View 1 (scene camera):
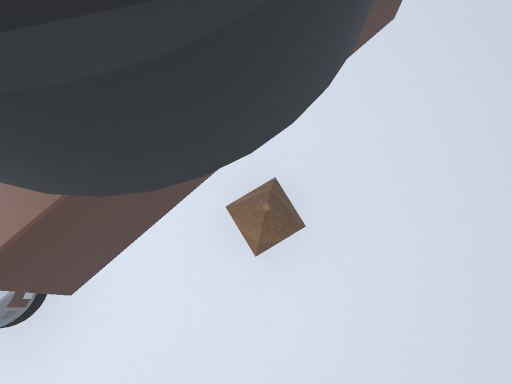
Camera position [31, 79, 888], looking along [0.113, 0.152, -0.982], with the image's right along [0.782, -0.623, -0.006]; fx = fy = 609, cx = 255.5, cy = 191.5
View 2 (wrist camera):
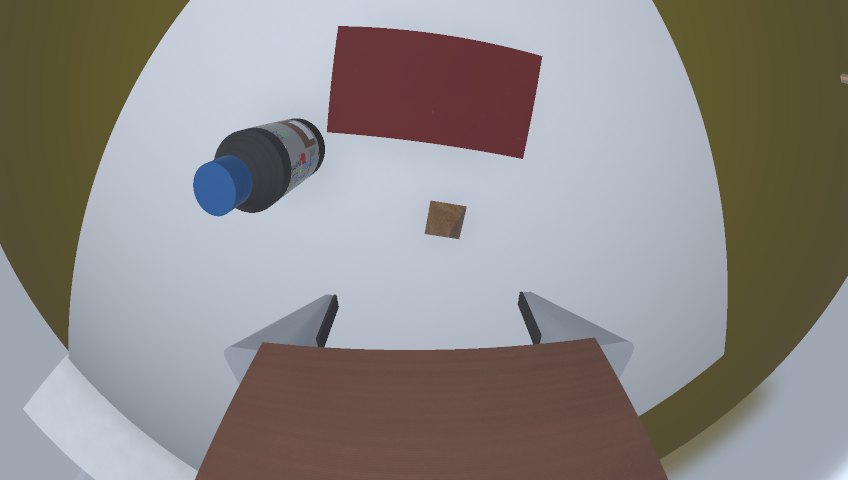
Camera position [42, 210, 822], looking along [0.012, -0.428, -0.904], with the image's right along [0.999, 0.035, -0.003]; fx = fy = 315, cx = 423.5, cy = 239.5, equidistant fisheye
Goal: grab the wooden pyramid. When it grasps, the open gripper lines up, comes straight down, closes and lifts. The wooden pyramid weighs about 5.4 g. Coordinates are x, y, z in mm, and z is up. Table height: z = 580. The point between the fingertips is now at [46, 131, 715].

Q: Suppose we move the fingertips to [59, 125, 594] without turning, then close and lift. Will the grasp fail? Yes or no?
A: Yes

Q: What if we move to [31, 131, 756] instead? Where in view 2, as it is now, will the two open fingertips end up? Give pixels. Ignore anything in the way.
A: [269, 366] and [502, 372]

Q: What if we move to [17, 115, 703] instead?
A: [291, 307] and [446, 309]

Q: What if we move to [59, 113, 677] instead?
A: [379, 286] and [517, 283]

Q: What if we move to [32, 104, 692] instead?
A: [327, 313] and [472, 313]
